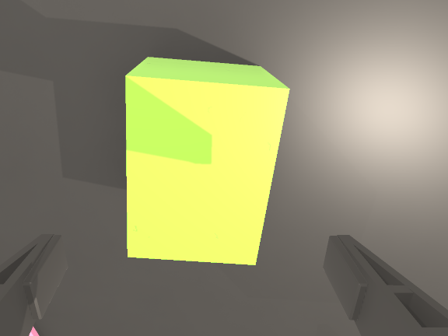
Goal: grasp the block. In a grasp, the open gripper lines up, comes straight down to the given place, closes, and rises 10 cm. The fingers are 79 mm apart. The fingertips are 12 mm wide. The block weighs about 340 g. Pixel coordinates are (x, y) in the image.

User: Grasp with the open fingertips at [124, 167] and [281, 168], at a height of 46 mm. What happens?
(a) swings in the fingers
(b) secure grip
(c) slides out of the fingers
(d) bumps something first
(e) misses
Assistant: b
